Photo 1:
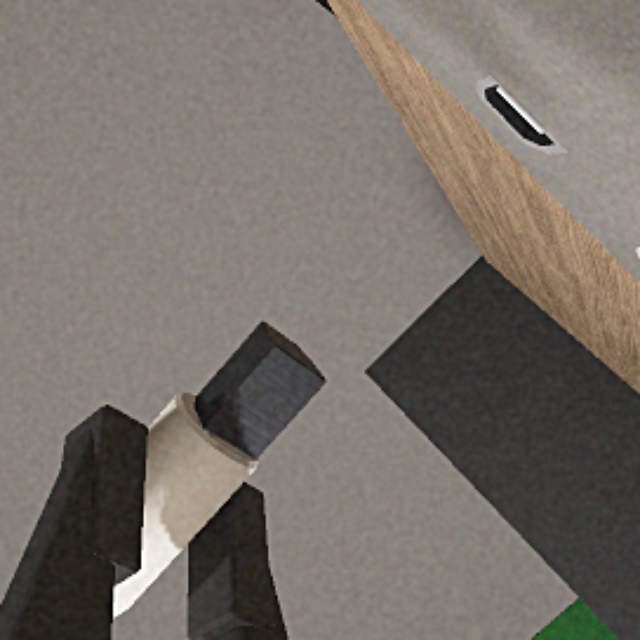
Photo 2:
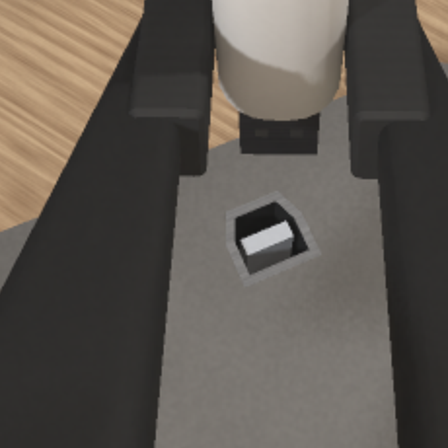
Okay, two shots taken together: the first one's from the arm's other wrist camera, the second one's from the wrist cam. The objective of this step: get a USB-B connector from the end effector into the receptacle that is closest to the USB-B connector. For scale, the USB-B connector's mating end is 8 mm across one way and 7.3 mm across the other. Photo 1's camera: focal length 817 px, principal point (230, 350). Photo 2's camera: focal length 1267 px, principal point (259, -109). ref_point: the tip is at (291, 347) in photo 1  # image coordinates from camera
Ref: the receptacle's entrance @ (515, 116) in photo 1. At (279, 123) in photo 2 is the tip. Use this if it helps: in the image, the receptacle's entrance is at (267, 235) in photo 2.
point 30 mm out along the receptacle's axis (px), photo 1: (308, 329)
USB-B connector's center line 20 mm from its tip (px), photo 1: (175, 477)
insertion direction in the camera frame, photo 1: [0.68, -0.71, -0.19]
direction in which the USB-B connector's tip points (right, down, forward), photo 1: [0.64, -0.74, -0.20]
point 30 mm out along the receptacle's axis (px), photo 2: (278, 135)
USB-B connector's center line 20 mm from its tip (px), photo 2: (279, 33)
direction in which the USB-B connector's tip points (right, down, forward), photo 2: [0.01, 0.57, 0.82]
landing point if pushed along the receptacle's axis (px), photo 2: (267, 234)
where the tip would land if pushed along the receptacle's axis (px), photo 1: (514, 116)
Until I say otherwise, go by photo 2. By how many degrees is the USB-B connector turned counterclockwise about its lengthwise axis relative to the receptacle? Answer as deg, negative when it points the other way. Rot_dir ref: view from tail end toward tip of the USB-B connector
-25
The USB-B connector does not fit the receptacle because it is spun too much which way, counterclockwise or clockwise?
clockwise
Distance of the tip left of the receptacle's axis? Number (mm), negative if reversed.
0
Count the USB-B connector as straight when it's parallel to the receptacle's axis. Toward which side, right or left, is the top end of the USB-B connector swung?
left
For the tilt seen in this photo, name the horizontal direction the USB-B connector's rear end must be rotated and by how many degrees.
Right, 2°
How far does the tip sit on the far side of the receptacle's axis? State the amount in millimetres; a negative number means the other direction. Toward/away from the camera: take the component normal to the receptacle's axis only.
0
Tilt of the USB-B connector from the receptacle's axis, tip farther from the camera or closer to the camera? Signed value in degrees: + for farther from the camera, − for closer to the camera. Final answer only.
1
